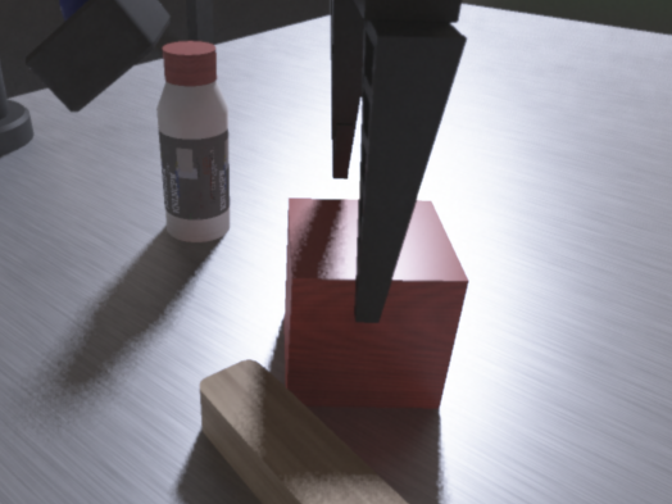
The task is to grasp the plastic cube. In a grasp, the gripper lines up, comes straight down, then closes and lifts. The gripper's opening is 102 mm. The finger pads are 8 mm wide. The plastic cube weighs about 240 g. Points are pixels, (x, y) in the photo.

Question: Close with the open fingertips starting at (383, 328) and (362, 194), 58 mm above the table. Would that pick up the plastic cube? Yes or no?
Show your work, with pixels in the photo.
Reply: Way in: clear.
The fingers overlap it by 6 mm from their tips.
Width at the pads: 64 mm
Once gripped, the pads press on it head-on.
Weight: about 240 g
Center of mass: (361, 299), 1 mm horizontally from the middle of where it's gripped
The pads can hold that.
Answer: Yes
